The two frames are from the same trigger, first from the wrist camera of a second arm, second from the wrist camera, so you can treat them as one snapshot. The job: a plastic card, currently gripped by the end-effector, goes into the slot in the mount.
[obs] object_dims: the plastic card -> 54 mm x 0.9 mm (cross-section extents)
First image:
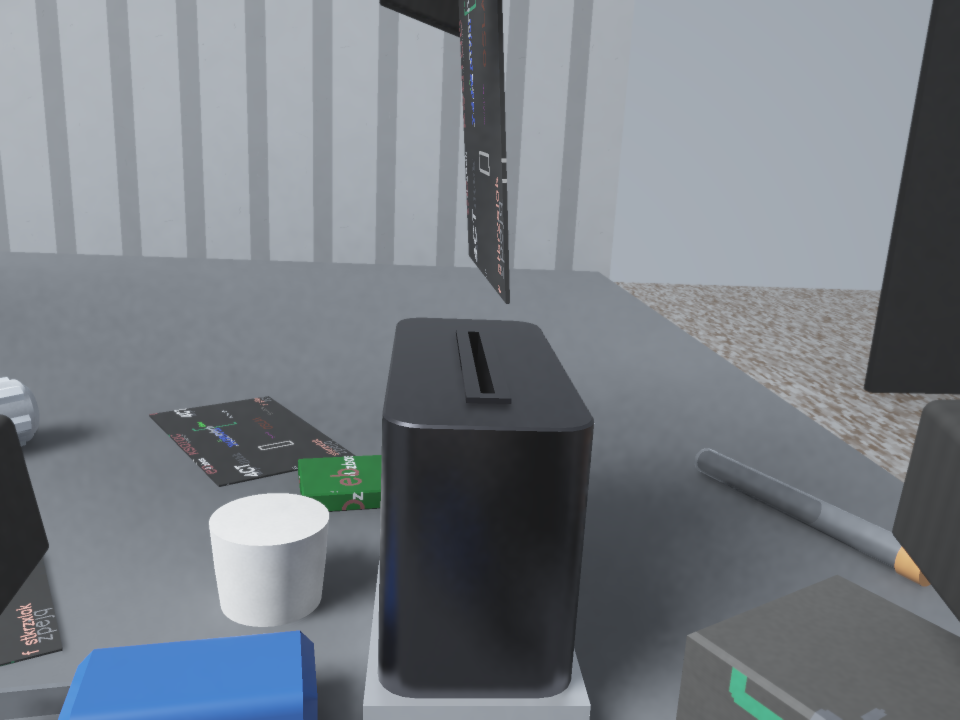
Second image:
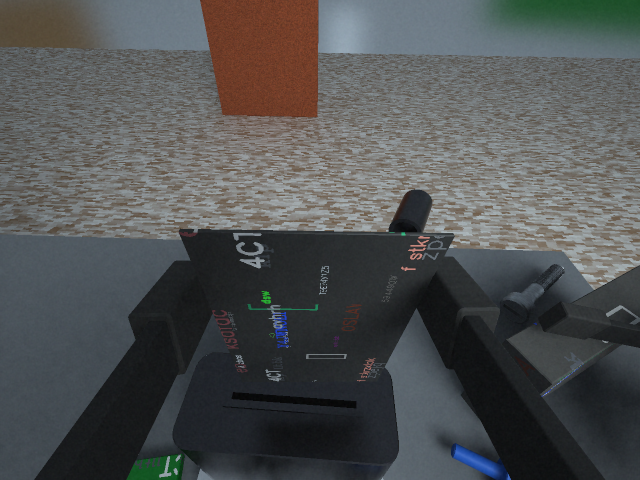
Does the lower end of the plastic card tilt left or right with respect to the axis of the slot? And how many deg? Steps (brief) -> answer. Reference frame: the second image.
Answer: Lower end at (310, 380)
50 mm back along its center line: (313, 320)
If it were straight, that would be at (308, 307)
The difference has a component of 3.6 px right
At about 3.48 px/mm, that's 3.6 / 3.48 = 1.0 mm
Its top leans asin(1.0 / 50) = 1° that way, so its lower end points left
So: left, 1°

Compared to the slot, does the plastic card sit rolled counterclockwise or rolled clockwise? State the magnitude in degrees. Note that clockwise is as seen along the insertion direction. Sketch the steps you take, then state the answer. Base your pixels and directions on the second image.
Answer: Across its lower end, its midline runs from (245, 381) to (373, 380)
Matched to the slot, that would run from (246, 375) to (373, 386)
So it's rolled about 5° counterclockwise
So: counterclockwise, 5°

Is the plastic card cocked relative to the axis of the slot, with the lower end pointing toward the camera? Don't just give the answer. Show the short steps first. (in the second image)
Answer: Lower end at (310, 380)
50 mm back along its center line: (313, 320)
If it were straight, that would be at (308, 307)
The difference has a component of 13.5 px toward the camera
At about 2.96 px/mm, that's 13.5 / 2.96 = 4.6 mm
Its top leans asin(4.6 / 50) = 5° that way, so its lower end points away from the camera
So: no

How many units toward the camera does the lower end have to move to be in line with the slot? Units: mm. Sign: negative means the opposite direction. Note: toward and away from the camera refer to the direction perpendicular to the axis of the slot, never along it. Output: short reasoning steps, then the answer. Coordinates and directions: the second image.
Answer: The second image: lower end at (310, 380), slot at (293, 400)
The first image: lower end at (486, 277), slot at (479, 358)
Let g be the gap along the axis, d the offset away from the second image's camera, and s the offset to the right in the second image
s ≈ 7.5 mm
In the second image it looks 5.8 mm out along the axis: 0.35 g + 0.93 d - 0.06 s = 5.8
In the first image it looks 18.5 mm out along the axis: 0.97 g + 0.06 d - 0.25 s = 18.5
Solving: g = 21.1 mm, d = -1.2 mm
So: -1.2

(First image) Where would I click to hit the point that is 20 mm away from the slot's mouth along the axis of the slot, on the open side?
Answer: (483, 276)

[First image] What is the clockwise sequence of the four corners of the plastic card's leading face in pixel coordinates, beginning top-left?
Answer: (469, 257), (472, 257), (508, 302), (504, 302)

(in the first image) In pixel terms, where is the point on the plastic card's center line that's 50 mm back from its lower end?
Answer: (478, 41)

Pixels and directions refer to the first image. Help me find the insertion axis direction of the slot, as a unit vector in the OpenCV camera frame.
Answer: [-0.05, 0.96, 0.26]

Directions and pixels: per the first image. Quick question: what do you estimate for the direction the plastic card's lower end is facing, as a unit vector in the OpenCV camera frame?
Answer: [0.04, 0.95, 0.30]

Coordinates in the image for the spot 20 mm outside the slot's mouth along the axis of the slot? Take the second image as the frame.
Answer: (291, 381)

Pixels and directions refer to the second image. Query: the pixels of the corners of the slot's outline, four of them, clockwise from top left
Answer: (233, 392), (356, 401), (356, 408), (231, 399)

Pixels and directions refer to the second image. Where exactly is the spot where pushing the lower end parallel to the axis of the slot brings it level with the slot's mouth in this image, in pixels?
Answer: (310, 401)

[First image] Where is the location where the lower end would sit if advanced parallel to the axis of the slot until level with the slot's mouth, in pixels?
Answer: (482, 366)

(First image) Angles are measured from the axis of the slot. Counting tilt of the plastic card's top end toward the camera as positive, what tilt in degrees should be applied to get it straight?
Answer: -2°
